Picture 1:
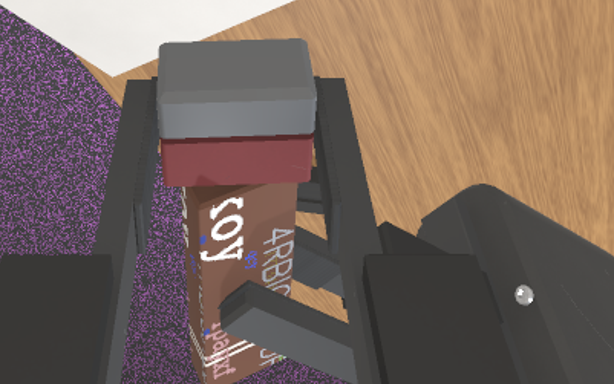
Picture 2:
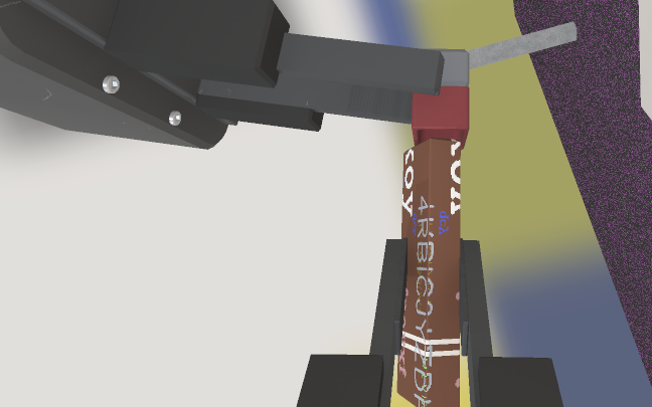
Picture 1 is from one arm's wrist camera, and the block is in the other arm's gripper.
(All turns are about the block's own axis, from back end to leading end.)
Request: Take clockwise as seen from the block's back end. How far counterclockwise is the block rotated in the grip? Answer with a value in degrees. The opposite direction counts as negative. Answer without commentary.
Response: -22.7

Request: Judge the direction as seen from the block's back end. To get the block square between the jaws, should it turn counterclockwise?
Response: yes

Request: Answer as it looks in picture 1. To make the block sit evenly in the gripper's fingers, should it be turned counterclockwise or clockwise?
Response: clockwise
